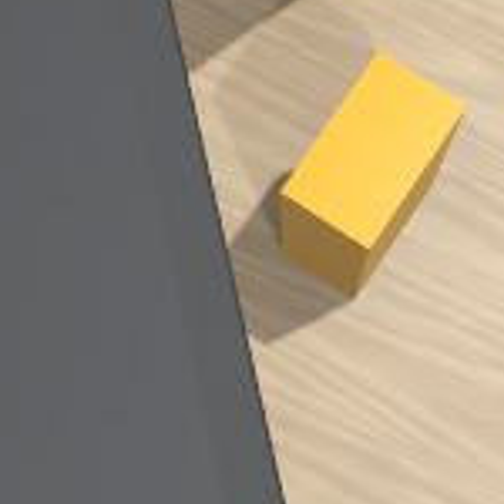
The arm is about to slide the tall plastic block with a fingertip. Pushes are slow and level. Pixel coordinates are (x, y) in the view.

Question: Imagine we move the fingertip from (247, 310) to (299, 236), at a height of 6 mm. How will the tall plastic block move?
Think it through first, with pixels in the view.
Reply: In the view, it goes mostly up.
The center of mass is at (365, 188). Projected to the push's height, it's at (359, 214).
The push's line passes left of the center of mass.
Pushing up, left of the center of mass, turns it clockwise.
Answer: It slides, and turns clockwise by about 35° (seen from above).
